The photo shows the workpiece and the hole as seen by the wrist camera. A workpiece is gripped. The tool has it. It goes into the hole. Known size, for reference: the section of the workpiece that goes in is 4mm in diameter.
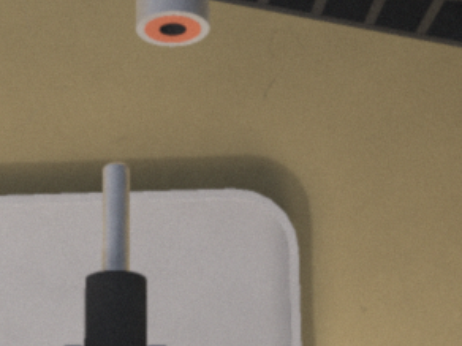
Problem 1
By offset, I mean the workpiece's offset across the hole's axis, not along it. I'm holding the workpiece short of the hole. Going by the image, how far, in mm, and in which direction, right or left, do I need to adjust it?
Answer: 8.5 mm, right
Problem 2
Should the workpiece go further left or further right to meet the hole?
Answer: right
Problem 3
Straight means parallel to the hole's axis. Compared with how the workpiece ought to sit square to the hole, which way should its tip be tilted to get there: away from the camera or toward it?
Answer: Toward it
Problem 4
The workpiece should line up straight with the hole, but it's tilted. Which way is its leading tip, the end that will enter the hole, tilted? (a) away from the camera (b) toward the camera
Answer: a
